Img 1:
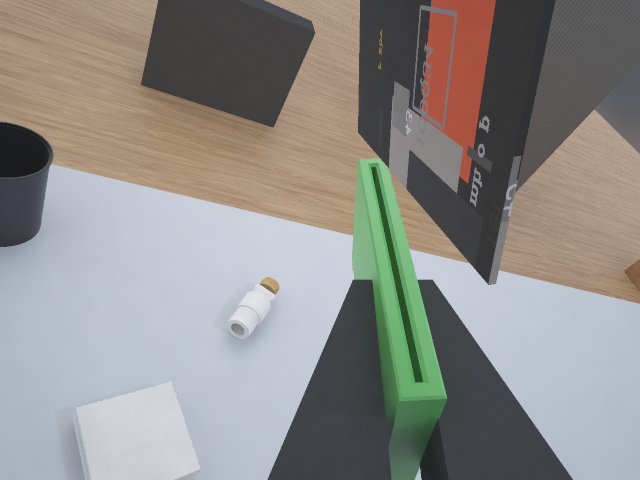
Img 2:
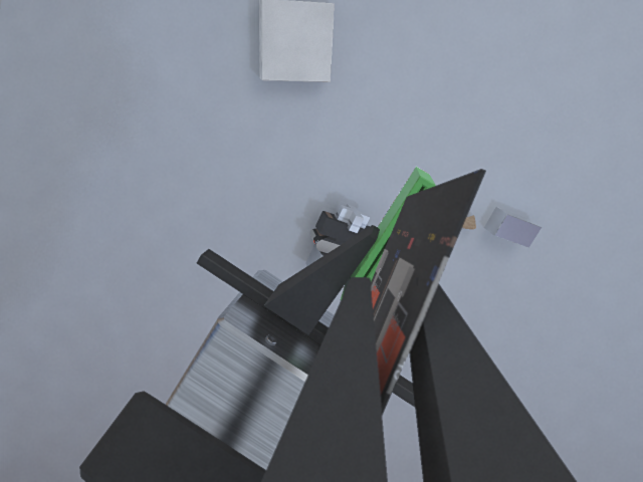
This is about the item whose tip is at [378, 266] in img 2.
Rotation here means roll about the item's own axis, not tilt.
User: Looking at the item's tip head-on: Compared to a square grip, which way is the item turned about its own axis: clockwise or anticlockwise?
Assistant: anticlockwise

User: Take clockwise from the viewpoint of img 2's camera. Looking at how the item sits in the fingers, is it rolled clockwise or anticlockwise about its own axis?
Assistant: clockwise

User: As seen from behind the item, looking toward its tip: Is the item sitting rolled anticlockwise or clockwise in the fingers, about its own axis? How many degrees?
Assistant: clockwise, 22°
